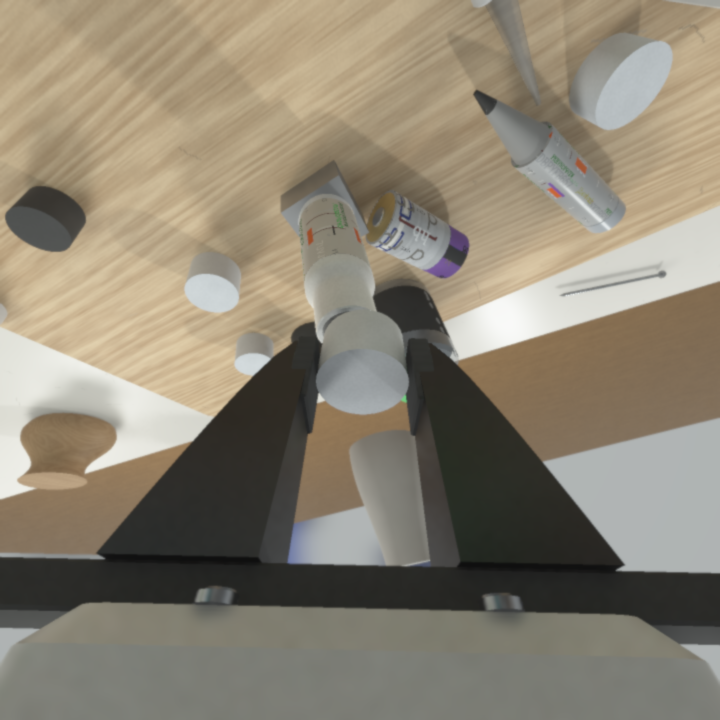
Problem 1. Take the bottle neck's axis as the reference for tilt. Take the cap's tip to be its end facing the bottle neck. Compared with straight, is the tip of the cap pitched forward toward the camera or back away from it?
The tip is pitched back away from the camera.

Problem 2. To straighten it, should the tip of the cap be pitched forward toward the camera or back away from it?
The tip should be pitched forward toward the camera.

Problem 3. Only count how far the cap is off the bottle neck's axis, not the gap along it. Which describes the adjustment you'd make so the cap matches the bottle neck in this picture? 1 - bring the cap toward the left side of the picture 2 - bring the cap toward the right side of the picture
1

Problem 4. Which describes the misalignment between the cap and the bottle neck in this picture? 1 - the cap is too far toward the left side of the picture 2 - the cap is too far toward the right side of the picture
2

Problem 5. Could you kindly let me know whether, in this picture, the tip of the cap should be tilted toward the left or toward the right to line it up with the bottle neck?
The tip should be tilted toward the left.

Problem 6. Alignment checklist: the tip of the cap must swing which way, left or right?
left

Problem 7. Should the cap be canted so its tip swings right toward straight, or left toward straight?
Left
